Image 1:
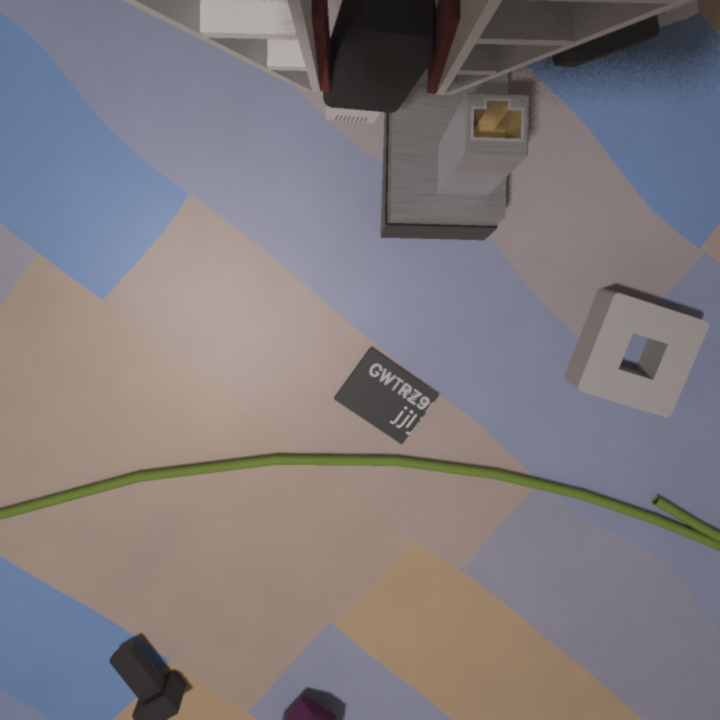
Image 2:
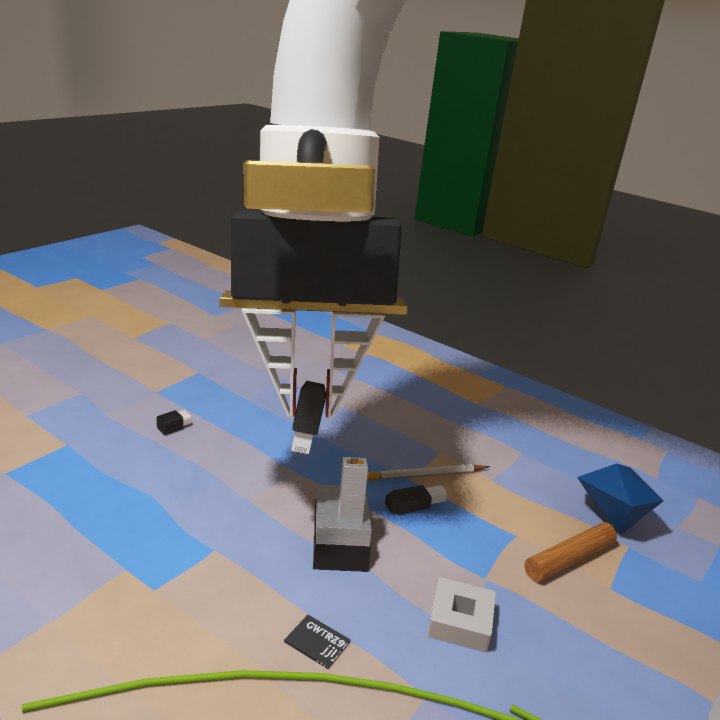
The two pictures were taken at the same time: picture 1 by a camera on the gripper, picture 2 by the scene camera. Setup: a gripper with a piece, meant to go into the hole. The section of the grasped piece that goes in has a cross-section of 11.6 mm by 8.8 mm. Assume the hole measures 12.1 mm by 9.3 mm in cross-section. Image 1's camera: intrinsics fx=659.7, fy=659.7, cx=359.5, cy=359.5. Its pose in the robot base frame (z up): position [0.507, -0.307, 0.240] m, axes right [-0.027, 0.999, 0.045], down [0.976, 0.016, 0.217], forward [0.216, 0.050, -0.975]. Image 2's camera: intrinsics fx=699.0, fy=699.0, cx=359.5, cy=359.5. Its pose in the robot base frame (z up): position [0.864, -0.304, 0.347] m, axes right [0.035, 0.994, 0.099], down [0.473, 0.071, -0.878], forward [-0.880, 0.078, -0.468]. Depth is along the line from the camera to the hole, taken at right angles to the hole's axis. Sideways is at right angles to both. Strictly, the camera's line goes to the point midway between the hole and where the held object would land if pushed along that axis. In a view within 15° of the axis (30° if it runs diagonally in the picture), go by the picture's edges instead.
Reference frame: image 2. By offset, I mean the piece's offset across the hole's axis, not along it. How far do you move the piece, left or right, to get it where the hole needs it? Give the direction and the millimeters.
37.3 mm right
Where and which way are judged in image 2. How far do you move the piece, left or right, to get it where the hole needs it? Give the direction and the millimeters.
37.3 mm right
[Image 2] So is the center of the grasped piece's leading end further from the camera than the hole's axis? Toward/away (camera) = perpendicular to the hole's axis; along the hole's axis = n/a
no
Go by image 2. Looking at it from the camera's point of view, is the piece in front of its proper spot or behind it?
front
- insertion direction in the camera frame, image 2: [-0.09, 0.96, 0.28]
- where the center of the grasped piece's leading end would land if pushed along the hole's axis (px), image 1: [348, 116]
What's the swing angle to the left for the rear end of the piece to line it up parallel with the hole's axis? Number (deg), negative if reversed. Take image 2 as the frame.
8.1
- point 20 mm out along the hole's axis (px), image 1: [520, 92]
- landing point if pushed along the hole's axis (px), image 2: [299, 458]
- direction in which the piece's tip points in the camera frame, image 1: [-0.19, -0.02, 0.98]
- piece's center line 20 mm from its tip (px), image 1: [366, 74]
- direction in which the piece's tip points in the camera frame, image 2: [-0.23, 0.94, 0.27]
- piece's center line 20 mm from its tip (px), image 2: [306, 423]
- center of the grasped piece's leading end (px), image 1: [349, 108]
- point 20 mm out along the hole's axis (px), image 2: [358, 434]
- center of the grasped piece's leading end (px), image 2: [300, 450]
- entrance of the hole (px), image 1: [497, 123]
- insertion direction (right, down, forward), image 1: [-0.05, -0.01, 1.00]
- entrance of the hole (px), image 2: [355, 461]
